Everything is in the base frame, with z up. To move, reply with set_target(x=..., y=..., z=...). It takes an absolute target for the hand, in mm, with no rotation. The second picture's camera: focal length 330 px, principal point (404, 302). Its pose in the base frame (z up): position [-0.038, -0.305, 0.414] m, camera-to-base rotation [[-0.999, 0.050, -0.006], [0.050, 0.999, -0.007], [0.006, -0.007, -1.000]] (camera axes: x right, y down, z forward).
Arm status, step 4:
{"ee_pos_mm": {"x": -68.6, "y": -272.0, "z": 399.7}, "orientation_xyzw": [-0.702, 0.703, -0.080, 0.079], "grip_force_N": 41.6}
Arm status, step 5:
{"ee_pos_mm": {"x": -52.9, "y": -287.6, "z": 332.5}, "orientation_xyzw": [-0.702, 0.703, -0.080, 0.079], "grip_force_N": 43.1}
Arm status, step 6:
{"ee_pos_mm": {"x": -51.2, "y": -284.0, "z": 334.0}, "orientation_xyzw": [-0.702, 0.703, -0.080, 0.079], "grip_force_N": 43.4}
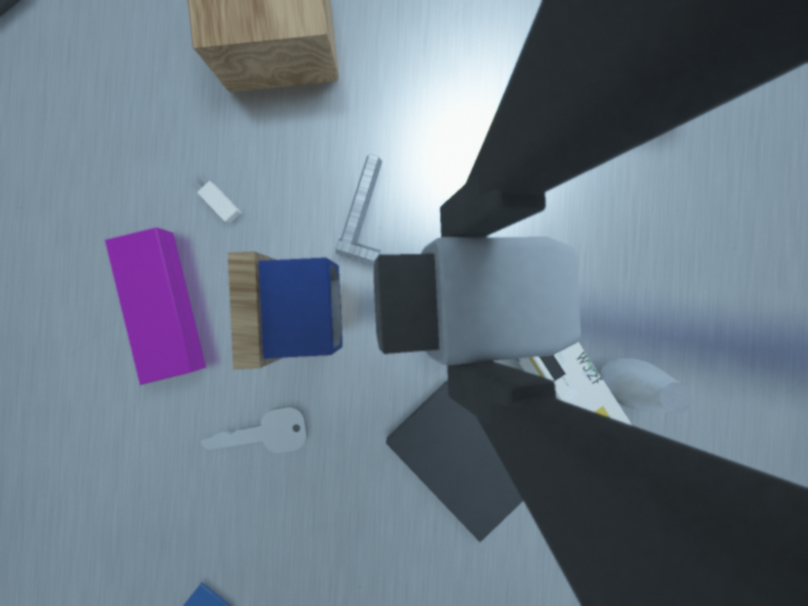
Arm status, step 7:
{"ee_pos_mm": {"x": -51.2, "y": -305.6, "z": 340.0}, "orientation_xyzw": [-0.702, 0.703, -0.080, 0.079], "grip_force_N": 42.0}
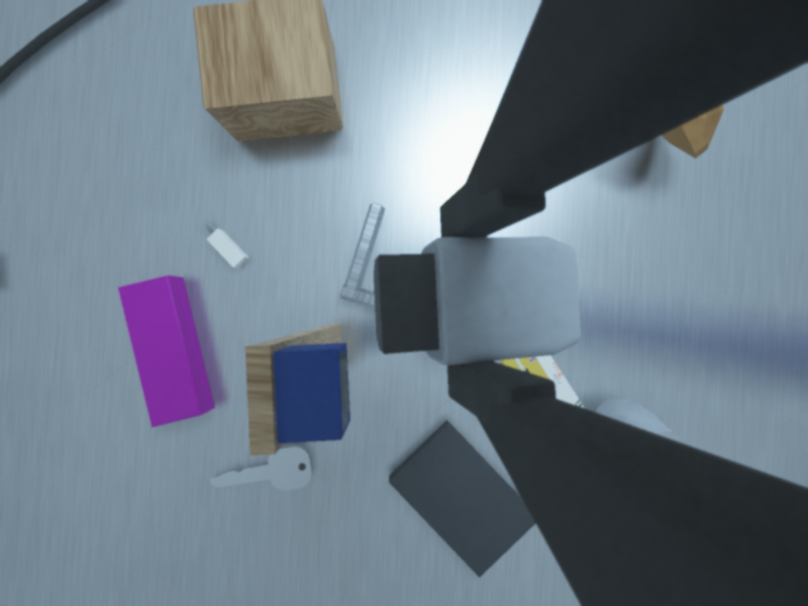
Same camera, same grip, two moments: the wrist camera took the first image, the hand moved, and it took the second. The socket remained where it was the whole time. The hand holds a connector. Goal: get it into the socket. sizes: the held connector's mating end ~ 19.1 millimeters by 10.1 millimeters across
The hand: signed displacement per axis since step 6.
{"x": 0.0, "y": -21.6, "z": 6.0}
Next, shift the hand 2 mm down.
set_target(x=-51.2, y=-305.6, z=338.0)
